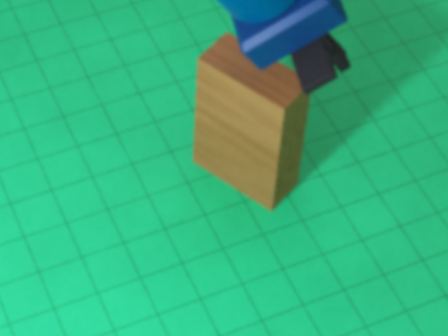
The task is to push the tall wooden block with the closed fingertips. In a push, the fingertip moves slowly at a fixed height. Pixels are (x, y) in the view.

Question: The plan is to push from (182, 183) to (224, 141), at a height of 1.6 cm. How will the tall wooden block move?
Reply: It slides, and turns clockwise by about 30° (seen from above).
